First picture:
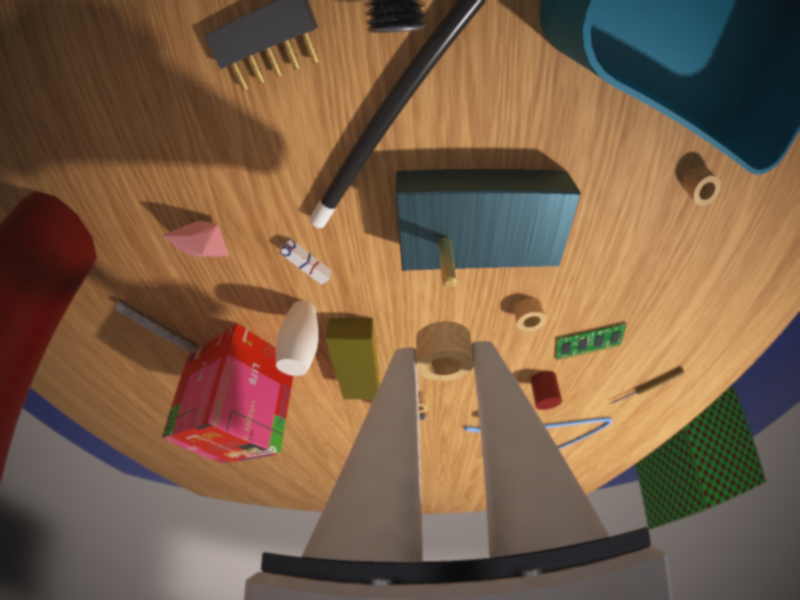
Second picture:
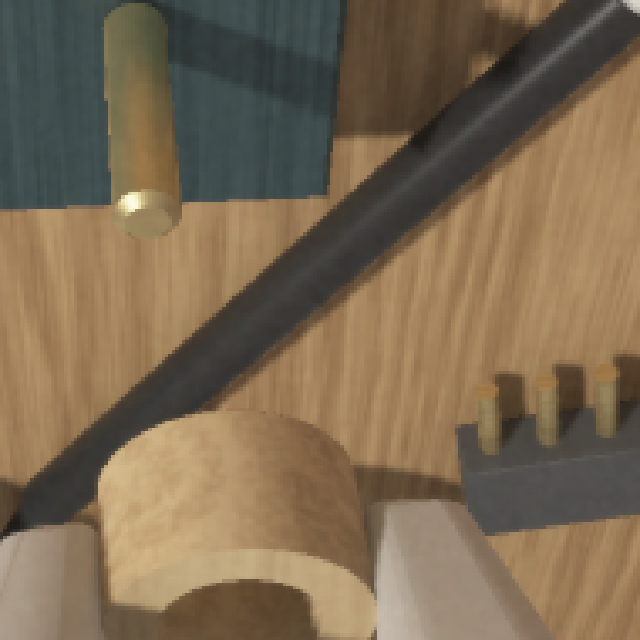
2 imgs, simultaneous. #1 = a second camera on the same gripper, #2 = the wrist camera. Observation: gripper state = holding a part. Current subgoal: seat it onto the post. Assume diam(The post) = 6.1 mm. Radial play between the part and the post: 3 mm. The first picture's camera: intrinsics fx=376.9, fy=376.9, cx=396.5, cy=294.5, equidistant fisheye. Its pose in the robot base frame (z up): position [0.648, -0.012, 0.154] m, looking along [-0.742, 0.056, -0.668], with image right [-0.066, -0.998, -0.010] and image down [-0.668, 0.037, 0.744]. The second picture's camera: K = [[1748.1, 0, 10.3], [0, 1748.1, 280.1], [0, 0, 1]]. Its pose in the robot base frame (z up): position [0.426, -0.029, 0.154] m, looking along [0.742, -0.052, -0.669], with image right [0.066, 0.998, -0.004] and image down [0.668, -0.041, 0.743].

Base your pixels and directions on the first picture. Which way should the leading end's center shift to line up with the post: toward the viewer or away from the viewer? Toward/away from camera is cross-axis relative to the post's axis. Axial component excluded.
Away
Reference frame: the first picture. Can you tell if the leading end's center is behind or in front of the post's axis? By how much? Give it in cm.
0.15 cm in front
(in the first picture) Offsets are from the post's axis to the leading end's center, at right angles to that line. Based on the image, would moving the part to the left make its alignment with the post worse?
Yes
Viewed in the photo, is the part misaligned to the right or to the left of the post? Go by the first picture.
Left
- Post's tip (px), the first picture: (449, 284)
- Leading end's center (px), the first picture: (443, 337)
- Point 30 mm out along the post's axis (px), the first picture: (456, 344)
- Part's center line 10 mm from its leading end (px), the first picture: (444, 361)
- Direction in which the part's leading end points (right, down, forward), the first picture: [0.02, -0.74, 0.67]
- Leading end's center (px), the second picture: (225, 485)
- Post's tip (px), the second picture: (147, 223)
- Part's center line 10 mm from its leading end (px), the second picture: (237, 597)
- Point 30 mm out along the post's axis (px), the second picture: (166, 508)
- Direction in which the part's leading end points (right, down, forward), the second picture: [0.00, -0.74, 0.67]
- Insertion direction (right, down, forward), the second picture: [0.00, -0.74, 0.67]
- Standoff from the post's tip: 2.73 cm
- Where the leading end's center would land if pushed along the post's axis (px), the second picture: (200, 229)
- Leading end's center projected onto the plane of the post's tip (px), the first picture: (438, 282)
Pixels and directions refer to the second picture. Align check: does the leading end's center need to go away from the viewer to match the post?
No
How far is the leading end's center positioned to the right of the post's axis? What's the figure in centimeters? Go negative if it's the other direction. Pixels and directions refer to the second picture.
+0.46
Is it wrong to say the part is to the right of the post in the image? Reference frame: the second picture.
No
